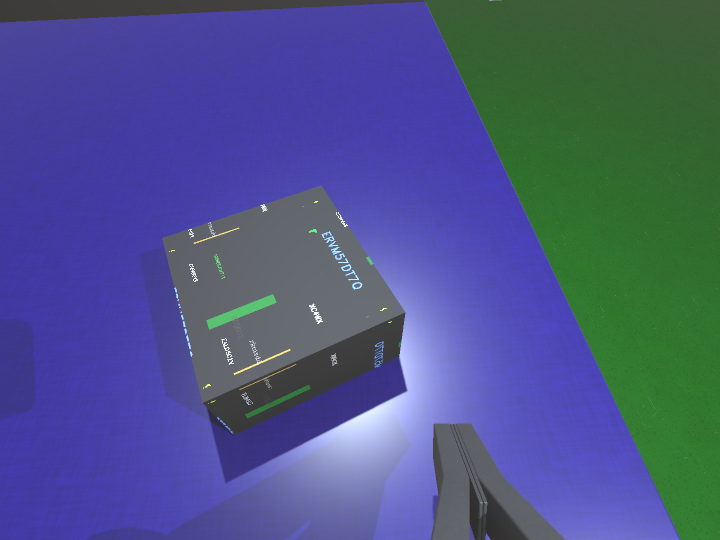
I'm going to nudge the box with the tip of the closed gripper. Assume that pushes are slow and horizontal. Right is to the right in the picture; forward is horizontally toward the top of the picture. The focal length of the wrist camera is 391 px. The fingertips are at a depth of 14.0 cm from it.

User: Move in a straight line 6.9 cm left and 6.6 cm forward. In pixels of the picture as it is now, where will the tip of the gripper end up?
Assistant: (282, 291)

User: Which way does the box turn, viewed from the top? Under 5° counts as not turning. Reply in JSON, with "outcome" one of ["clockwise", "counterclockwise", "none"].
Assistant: {"outcome": "none"}

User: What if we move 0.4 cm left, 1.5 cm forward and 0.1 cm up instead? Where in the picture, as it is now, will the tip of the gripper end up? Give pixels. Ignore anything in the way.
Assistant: (436, 398)

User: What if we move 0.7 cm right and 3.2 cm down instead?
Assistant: (456, 460)

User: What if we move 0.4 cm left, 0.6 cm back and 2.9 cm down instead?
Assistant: (431, 474)

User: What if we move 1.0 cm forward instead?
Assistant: (448, 412)

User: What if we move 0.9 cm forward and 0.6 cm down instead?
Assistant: (446, 420)

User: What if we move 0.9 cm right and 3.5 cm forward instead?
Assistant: (461, 350)
